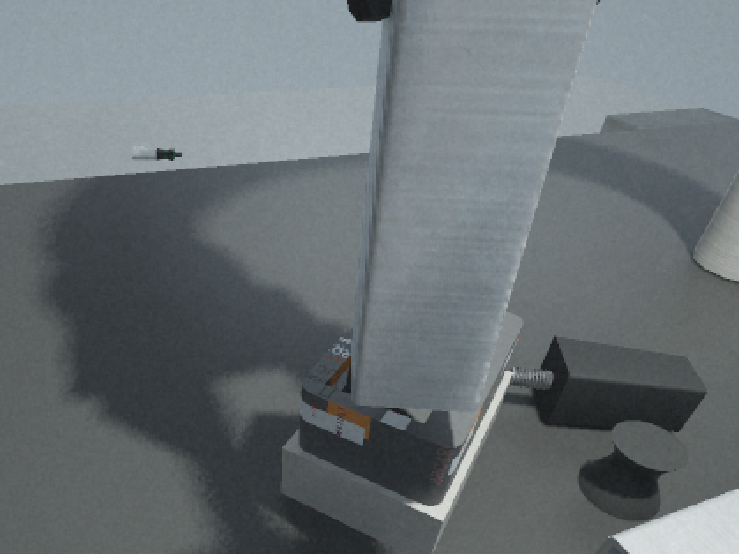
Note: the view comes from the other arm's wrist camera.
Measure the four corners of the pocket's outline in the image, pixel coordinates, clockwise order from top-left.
(369, 333), (459, 364), (424, 423), (324, 384)
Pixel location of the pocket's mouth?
(394, 374)
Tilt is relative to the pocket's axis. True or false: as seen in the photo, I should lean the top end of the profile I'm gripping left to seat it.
False
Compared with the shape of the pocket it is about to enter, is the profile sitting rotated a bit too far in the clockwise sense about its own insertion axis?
No
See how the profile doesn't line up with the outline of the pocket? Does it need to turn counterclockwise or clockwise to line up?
clockwise
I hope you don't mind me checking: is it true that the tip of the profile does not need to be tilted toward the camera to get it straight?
Yes
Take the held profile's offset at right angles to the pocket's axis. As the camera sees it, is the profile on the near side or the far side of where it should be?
the near side
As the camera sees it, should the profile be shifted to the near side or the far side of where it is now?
the far side
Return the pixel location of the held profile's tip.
(409, 372)
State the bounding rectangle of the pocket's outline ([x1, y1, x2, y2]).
[324, 333, 459, 423]
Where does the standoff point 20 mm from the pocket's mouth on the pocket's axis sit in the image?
(405, 316)
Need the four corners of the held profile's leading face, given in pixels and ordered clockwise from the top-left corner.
(351, 339), (458, 345), (478, 413), (351, 404)
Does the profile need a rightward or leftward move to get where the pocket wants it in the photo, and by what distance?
Leftward, 3.9 mm
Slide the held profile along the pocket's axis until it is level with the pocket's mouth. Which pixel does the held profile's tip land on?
(400, 410)
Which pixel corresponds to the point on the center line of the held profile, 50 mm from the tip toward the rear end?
(447, 166)
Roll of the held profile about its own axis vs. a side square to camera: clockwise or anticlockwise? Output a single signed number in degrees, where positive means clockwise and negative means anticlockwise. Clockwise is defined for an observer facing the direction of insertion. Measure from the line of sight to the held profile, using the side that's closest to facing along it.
-11
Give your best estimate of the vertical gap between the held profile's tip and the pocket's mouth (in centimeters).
1.34 cm
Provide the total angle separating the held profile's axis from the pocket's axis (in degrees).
4°
